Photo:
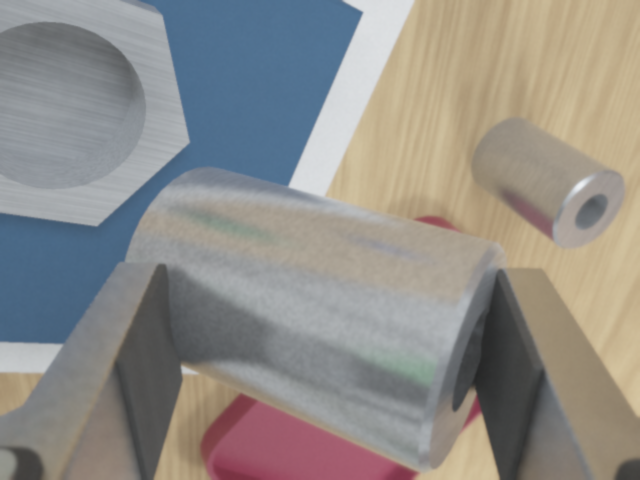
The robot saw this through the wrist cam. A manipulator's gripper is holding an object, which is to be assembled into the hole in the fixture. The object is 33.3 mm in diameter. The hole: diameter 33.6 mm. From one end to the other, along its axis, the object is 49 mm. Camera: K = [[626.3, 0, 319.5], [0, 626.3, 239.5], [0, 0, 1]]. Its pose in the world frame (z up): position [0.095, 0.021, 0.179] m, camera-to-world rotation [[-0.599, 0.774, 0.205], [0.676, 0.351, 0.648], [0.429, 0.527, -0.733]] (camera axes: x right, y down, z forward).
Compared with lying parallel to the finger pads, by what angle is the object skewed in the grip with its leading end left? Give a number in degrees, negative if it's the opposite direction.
61
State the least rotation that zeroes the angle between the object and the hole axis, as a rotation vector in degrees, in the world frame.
[25, 25, 0]
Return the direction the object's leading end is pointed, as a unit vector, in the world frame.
[0.40, -0.41, -0.82]
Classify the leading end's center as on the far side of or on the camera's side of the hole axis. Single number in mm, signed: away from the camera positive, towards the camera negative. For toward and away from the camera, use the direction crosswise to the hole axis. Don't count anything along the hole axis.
18.2
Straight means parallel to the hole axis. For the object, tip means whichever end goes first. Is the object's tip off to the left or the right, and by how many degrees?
The left, 35°
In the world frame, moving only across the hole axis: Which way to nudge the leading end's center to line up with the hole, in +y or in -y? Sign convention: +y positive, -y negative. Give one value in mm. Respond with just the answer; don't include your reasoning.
-21.4
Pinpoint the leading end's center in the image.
(193, 261)
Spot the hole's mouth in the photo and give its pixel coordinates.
(57, 111)
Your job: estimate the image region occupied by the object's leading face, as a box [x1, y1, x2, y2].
[121, 167, 249, 353]
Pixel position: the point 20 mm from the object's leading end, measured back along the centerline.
(291, 296)
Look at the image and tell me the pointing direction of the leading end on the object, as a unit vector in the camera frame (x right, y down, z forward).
[-0.87, -0.26, 0.42]
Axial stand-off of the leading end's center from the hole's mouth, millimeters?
35.8 mm
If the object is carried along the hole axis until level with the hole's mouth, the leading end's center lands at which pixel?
(146, 169)
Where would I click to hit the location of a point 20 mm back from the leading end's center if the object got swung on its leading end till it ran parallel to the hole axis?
(230, 335)
